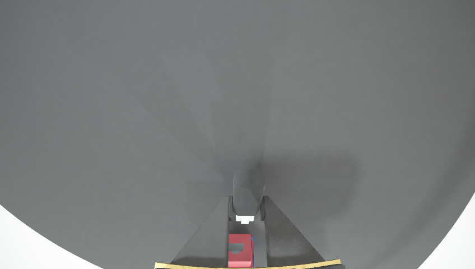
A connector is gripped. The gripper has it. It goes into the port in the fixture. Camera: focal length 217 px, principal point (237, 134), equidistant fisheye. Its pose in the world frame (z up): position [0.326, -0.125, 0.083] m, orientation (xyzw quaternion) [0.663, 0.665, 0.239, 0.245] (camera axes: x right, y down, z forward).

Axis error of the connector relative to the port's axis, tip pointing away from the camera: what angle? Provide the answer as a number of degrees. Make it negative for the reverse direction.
5
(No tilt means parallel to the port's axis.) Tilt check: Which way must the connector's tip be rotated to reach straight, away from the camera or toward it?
The tip must be rotated 5° toward the camera.
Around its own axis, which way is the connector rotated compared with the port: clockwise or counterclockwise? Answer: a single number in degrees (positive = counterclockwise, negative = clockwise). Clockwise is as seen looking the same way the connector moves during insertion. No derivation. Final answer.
1
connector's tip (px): (244, 216)
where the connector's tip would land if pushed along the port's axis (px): (243, 234)
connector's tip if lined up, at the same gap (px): (235, 231)
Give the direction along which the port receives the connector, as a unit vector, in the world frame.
[1.00, 0.00, 0.00]
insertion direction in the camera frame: [0.00, 0.77, 0.64]
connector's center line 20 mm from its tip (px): (246, 204)
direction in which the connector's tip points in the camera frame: [-0.02, 0.70, 0.71]
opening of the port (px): (235, 247)
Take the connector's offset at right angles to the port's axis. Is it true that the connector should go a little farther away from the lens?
No
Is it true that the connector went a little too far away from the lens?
Yes
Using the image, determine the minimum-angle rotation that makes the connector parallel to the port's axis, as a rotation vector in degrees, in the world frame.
[0, -5, 1]
